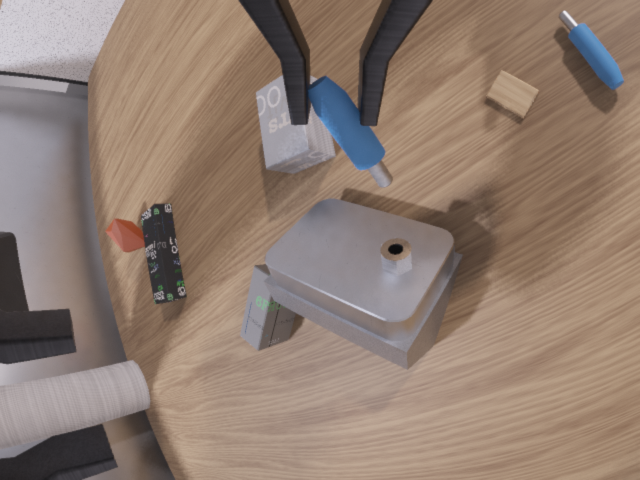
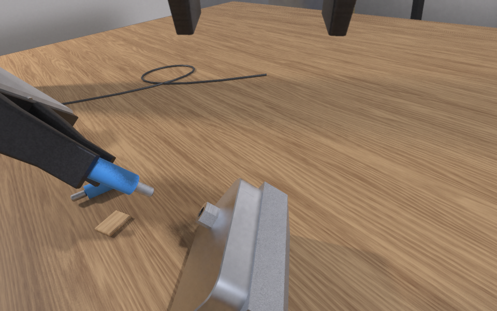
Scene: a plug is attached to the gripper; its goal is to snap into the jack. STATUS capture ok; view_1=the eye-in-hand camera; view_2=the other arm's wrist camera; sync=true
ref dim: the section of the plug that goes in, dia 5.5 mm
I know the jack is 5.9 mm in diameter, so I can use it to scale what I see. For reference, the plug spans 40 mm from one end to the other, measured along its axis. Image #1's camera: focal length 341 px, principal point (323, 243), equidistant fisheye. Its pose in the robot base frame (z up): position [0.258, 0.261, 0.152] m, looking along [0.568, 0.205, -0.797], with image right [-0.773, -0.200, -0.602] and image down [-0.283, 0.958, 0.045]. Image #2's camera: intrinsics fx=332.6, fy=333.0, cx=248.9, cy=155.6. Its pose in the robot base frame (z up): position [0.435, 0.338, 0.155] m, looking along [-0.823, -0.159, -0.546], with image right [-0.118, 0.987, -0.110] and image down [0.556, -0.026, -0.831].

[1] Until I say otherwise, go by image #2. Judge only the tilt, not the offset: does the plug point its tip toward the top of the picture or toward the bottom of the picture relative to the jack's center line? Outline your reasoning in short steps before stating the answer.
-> Tip at (152, 193)
30 mm back along its center line: (96, 168)
If it were straight, that would be at (98, 164)
The difference has a component of 4.5 px toward the bottom of the picture
At about 2.14 px/mm, that's 4.5 / 2.14 = 2.1 mm
Its rear end leans asin(2.1 / 30) = 4° that way, so its tip points toward the top of the picture
=> Up
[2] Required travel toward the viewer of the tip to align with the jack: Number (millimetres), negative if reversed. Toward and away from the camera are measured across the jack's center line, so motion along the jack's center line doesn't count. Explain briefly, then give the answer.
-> Image #2: tip at (152, 193), jack at (201, 211)
Image #1: tip at (387, 183), jack at (395, 249)
Let g be the gap along the axis, d the offset away from image #2's camera, and s the offset downward in image #2
s ≈ 3.5 mm
In image #2 it looks 27.0 mm out along the axis: 0.98 g + 0.18 d = 27.0
In image #1 it looks -0.2 mm across the axis (right is positive): 0.98 d - 0.21 s = -0.2
Solving: g = 27.5 mm, d = 0.5 mm
=> 0.5
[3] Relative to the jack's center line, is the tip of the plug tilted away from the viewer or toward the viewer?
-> Away
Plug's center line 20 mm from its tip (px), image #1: (355, 136)
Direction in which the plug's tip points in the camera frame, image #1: [0.57, 0.61, 0.55]
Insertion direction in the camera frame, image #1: [0.23, 0.71, 0.66]
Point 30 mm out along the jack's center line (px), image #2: (151, 184)
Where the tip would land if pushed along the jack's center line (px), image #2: (197, 217)
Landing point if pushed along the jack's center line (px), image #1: (394, 242)
